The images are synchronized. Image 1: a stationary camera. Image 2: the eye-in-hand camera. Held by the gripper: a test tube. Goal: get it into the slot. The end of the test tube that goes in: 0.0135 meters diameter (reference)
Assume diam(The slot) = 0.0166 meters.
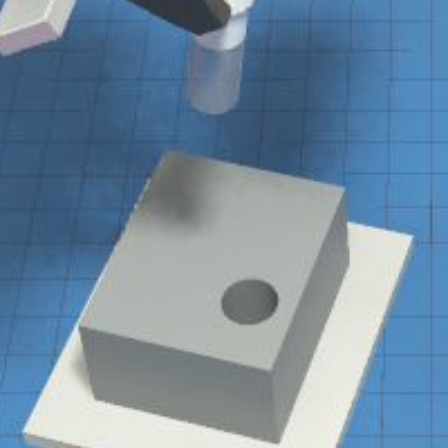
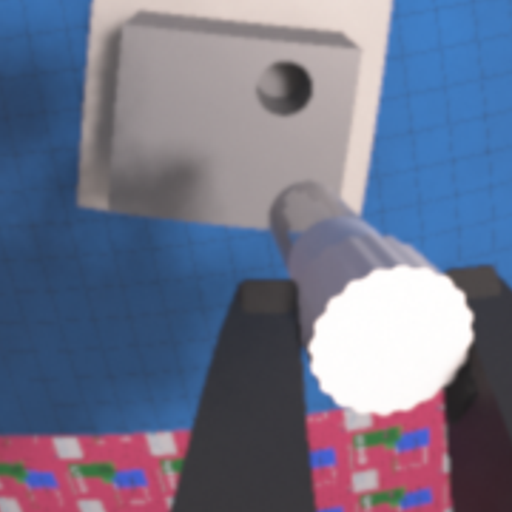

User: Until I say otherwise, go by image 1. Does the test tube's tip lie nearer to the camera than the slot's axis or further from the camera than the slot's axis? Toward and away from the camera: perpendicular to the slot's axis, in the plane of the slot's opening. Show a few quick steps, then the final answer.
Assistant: Image 1: tip at (212, 96), slot at (249, 301)
Image 2: tip at (305, 216), slot at (284, 88)
Let g be the gap along the axis, d the offset away from image 1's camera, and s the offset to the right in image 1
s ≈ -3.2 mm
In image 1 it looks 54.0 mm out along the axis: 0.61 g + 0.79 d = 54.0
In image 2 it looks -4.3 mm across the axis (right is positive): -1.0 d + 0.03 s = -4.3
Solving: g = 83.1 mm, d = 4.2 mm
Final answer: Further

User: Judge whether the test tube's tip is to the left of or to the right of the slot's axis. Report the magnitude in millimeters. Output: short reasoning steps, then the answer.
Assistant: Tip at (212, 96), slot at (249, 301)
Gap along the axis ≈ 83.4 mm
Pushed straight in, it lands at (237, 291)
Its miss has a component of 11.2 px to the left
Scale that way ≈ 3.47 px/mm
Offset = 11.2 / 3.47 = 3.2 mm
Final answer: Left, 3.2 mm

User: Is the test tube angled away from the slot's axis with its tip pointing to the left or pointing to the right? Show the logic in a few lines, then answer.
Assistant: Tip at (212, 96)
20 mm back along its center line: (217, 47)
If it were straight, that would be at (205, 42)
The difference has a component of 10.6 px to the right
At about 3.96 px/mm, that's 10.6 / 3.96 = 2.7 mm
Its rear end leans asin(2.7 / 20) = 8° that way, so its tip points to the left
Final answer: Left
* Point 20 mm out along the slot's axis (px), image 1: (244, 258)
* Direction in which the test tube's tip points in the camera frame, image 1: [-0.13, 0.64, 0.75]
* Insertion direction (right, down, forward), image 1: [0.02, 0.71, 0.71]
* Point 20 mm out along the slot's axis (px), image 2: (291, 105)
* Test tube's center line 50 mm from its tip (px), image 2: (380, 324)
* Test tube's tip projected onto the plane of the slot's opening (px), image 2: (274, 103)
